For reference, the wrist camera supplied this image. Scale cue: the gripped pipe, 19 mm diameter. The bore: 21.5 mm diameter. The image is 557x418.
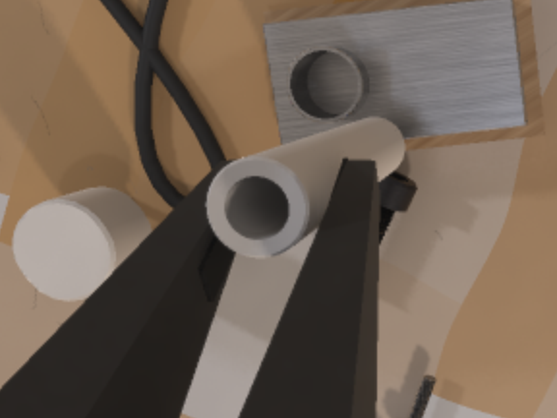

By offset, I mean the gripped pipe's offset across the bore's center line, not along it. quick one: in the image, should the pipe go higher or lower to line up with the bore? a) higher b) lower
a

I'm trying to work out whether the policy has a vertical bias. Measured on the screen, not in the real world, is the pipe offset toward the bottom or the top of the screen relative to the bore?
Bottom

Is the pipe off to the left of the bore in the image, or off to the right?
It's off to the right.

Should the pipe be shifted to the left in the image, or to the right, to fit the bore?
It should be shifted to the left.

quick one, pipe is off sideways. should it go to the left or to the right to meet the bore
to the left
